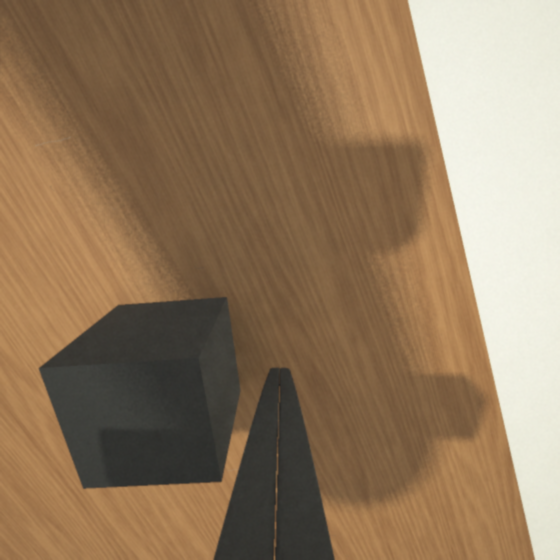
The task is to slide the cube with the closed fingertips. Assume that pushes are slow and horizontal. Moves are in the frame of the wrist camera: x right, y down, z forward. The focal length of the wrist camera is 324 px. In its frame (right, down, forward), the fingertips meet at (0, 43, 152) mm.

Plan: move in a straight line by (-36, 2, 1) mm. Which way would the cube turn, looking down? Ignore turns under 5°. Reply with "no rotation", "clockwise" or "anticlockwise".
no rotation
